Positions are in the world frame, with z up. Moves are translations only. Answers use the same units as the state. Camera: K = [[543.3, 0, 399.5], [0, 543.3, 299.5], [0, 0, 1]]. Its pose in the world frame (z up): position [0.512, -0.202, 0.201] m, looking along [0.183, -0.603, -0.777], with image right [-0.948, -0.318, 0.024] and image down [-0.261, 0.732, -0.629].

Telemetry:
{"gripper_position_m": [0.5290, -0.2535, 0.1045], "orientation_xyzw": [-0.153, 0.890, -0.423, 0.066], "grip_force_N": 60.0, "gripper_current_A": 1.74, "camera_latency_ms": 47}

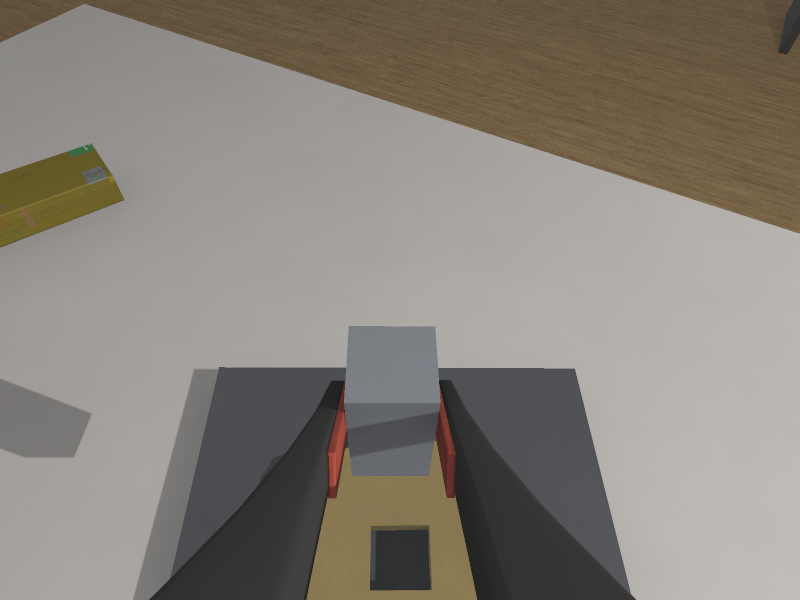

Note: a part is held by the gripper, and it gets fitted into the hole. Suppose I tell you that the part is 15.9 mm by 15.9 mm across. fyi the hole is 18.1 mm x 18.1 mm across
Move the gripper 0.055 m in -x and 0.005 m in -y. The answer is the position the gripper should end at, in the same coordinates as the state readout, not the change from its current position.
[0.4740, -0.2585, 0.1045]

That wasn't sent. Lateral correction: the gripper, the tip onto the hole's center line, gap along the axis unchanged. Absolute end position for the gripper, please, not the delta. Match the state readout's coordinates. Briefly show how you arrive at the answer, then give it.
Now at [0.5290, -0.2535, 0.1045]
Move by [-0.0058, 0.0056, 0.0000]
x: 0.5290 - 0.0058 = 0.5232
y: -0.2535 + 0.0056 = -0.2479
z: 0.1045 + 0.0000 = 0.1045
Answer: [0.5232, -0.2479, 0.1045]
